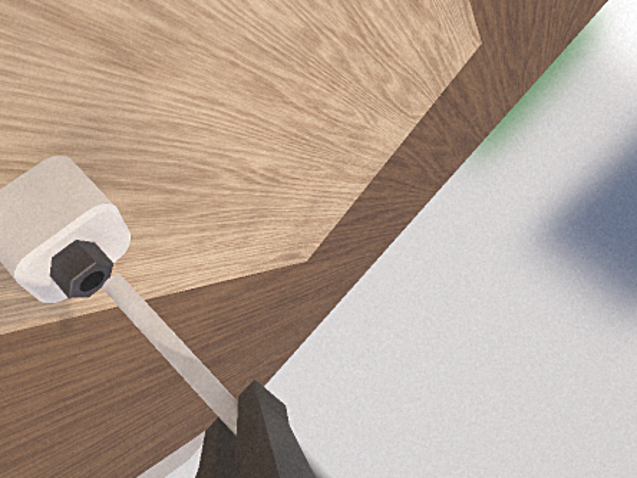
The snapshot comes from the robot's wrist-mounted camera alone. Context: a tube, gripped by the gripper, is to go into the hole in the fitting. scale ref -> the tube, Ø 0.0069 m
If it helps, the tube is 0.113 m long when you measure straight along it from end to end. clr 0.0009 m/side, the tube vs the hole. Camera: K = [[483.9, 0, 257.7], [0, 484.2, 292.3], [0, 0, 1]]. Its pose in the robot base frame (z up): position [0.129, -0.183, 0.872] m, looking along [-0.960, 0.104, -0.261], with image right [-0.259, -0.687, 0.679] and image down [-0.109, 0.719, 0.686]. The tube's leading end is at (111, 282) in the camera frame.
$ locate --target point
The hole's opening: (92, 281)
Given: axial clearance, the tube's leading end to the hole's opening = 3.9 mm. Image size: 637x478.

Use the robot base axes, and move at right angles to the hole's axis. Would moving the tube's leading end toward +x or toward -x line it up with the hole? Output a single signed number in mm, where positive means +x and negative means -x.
+2
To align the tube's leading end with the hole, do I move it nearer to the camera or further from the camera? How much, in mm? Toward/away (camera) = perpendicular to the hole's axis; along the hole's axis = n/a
nearer, 1 mm
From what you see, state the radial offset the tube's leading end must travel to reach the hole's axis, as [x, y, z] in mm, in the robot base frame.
[2.3, 3.8, 0.0]
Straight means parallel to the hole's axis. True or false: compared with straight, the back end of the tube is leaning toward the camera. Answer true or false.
false
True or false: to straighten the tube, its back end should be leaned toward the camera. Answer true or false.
true
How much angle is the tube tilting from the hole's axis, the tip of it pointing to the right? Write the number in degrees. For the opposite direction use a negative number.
-1
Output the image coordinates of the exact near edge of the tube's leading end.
(108, 278)
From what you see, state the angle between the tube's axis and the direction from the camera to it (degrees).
67 deg
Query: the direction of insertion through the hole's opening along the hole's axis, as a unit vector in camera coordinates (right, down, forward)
[-0.68, -0.69, 0.26]
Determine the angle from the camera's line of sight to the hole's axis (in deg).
61 deg
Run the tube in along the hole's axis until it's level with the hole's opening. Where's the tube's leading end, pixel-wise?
(104, 273)
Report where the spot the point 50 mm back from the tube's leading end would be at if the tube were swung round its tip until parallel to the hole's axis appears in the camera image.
(217, 401)
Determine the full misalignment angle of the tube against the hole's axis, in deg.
5 deg
